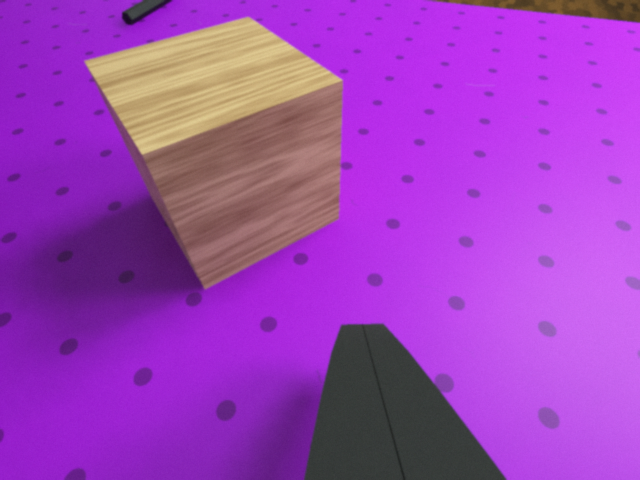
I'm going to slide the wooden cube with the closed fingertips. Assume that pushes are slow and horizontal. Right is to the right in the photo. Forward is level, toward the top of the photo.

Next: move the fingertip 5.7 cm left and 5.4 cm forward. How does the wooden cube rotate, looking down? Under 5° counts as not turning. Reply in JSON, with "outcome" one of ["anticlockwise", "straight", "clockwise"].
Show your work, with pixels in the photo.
The push goes from (361, 334) to (194, 196).
In the photo, it goes mostly left.
The center of mass is at (227, 149). Projected to the push's height, it's at (234, 180).
The push's line passes below the center of mass.
Pushing left, below the center of mass, turns it clockwise.
Answer: {"outcome": "clockwise"}

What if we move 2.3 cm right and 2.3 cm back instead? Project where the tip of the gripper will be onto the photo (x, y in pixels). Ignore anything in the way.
(471, 428)
